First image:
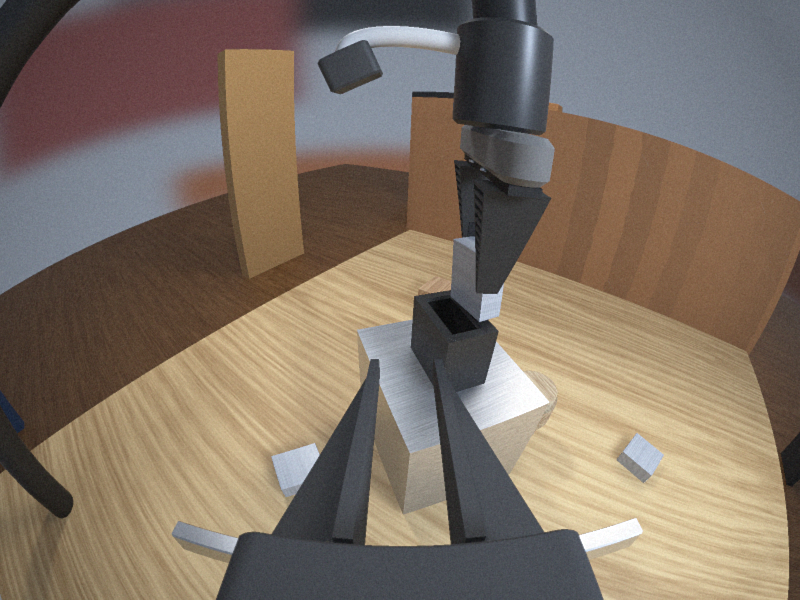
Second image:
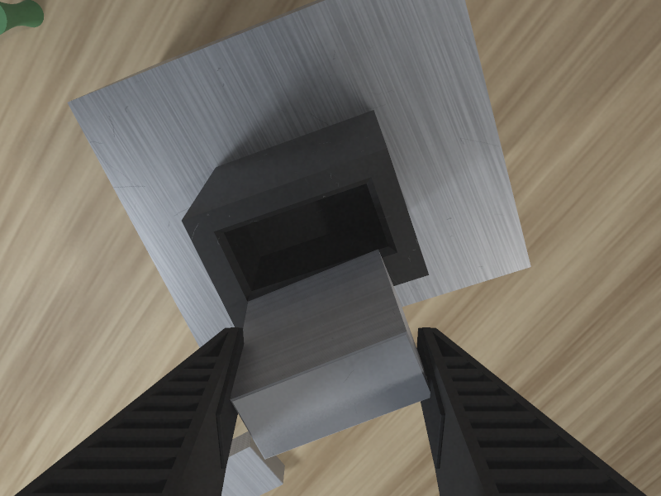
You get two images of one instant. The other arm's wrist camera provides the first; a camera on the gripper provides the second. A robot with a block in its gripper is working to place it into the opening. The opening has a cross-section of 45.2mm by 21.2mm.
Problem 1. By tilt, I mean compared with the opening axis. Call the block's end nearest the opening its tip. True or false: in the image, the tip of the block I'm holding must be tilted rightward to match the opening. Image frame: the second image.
True
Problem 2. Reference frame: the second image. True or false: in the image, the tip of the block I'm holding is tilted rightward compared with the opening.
False
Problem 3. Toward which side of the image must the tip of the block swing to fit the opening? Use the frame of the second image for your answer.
Right
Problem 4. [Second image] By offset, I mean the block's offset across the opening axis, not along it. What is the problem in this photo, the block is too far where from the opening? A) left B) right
B
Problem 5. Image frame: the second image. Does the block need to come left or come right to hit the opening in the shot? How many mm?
Left, 6.4 mm
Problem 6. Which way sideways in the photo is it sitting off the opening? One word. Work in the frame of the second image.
right
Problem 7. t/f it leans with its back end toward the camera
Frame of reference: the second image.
true
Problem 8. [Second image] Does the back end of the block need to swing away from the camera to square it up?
Yes
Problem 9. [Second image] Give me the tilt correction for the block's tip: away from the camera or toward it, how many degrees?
Toward the camera, 3°
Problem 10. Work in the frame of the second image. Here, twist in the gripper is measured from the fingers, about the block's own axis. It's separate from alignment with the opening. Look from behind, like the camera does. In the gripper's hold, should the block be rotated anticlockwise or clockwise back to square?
It should be rotated clockwise by 23 degrees.
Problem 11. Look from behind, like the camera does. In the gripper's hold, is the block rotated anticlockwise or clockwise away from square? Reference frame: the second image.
It's rotated anticlockwise by 23 degrees.
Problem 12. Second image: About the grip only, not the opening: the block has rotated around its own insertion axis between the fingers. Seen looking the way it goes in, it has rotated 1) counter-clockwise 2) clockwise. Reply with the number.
1
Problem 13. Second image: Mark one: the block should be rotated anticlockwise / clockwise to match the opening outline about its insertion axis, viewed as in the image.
clockwise
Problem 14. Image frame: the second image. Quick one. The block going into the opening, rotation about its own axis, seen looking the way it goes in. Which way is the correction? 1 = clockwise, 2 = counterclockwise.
1
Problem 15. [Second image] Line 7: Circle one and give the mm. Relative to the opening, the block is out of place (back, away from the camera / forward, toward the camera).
Back, away from the camera, 17.7 mm
